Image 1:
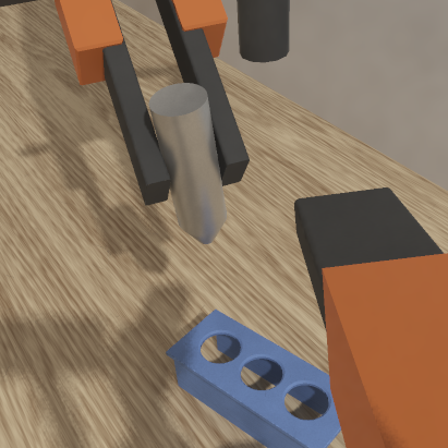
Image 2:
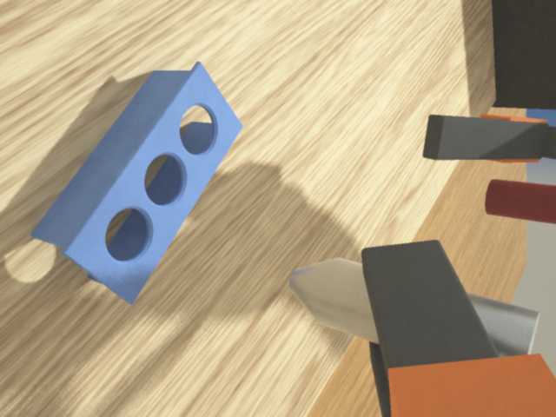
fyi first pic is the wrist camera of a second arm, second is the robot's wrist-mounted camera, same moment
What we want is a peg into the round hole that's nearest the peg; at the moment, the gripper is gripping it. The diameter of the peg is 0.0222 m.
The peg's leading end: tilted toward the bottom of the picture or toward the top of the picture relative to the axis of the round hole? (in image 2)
up
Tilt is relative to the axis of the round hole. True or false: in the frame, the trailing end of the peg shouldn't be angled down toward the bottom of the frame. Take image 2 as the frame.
True
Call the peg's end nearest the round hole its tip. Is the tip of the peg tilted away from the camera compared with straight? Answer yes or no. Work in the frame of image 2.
no
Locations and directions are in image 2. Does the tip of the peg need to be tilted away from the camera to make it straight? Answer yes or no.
yes
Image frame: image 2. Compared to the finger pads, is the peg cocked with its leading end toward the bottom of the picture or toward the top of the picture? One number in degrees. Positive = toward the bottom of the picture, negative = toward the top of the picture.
-6
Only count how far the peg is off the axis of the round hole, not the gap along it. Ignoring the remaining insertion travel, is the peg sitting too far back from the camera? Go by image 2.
Yes.
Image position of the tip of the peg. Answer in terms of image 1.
(206, 238)
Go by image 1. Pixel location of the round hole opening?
(220, 346)
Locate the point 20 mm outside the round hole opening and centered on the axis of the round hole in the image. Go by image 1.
(218, 321)
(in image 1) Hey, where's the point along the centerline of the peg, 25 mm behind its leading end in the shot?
(198, 197)
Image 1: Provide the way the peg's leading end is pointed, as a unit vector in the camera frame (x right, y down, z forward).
[0.13, 0.66, 0.74]
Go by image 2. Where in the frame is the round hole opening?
(130, 235)
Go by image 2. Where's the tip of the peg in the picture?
(294, 279)
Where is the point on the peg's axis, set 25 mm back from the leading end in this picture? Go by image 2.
(364, 301)
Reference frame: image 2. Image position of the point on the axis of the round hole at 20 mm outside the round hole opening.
(163, 244)
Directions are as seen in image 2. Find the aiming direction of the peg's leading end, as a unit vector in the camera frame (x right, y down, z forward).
[-0.86, -0.21, 0.48]
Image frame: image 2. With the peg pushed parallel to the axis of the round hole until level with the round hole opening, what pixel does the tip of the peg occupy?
(137, 237)
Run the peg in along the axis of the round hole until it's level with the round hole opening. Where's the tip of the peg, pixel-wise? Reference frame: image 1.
(217, 351)
